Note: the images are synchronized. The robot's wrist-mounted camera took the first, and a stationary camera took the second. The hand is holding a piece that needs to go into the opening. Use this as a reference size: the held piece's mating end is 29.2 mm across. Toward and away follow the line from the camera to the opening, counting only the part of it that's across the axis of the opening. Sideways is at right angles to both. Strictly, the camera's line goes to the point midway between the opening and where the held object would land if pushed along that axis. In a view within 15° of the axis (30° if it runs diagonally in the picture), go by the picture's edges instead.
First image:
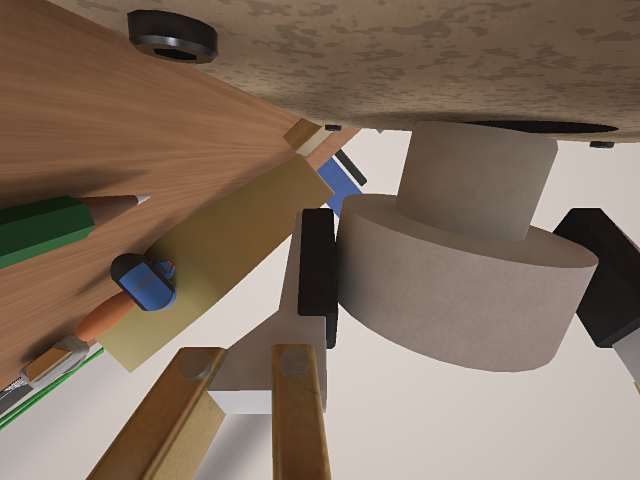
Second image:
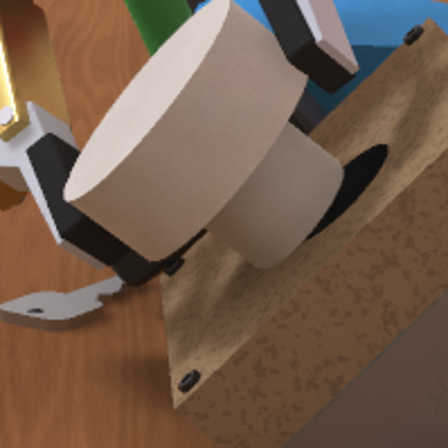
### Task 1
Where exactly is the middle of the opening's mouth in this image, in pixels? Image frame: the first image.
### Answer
(527, 127)

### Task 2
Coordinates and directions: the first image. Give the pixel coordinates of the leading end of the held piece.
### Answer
(481, 131)

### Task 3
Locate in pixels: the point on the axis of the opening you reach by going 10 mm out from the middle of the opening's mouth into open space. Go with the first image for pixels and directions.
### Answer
(516, 174)

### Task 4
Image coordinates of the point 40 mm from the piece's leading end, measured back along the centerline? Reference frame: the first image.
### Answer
(433, 293)

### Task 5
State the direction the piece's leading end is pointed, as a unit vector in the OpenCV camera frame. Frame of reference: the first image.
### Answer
[0.16, -0.94, -0.31]

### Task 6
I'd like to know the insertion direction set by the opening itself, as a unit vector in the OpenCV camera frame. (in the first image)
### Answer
[0.07, -0.96, -0.28]

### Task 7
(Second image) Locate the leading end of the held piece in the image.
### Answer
(301, 217)

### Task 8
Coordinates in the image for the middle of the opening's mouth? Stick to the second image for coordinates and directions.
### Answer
(338, 193)

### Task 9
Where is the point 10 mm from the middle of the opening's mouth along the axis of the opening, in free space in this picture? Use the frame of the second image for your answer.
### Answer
(304, 161)

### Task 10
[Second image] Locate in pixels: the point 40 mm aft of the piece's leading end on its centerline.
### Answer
(149, 100)

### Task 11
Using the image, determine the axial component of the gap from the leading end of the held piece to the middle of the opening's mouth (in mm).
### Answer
1.5 mm

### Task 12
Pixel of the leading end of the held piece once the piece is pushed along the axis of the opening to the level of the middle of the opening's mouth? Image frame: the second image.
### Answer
(306, 222)

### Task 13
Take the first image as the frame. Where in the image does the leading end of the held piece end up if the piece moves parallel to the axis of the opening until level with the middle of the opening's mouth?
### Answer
(483, 124)

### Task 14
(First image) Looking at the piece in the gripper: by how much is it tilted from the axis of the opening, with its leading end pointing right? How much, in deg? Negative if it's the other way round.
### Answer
5

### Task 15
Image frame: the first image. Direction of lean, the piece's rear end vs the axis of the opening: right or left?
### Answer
Left

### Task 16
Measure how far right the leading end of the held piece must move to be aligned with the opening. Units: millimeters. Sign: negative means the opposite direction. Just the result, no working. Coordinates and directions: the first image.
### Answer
8.6

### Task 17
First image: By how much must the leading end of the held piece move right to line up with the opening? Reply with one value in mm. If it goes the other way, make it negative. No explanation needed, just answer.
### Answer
8.6

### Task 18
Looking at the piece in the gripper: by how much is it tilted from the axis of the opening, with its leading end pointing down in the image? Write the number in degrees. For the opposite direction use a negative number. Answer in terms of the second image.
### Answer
-6

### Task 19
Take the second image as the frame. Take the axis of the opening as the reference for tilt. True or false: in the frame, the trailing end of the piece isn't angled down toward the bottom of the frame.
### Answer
False
